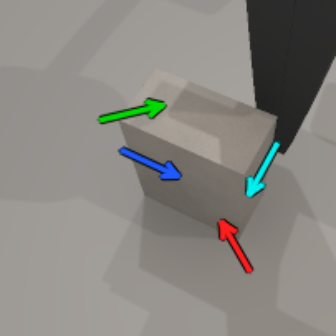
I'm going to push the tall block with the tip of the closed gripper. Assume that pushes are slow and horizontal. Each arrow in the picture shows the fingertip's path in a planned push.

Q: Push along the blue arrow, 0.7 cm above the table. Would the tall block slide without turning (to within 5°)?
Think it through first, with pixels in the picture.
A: The push goes from [122, 150] to [177, 175].
In the picture, it goes mostly right.
The center of mass is at [201, 161]. Projected to the push's height, it's at [203, 187].
The push's line passes through the center of mass.
Pushing right, through the center of mass, slides it with almost no turn.
Answer: Yes.
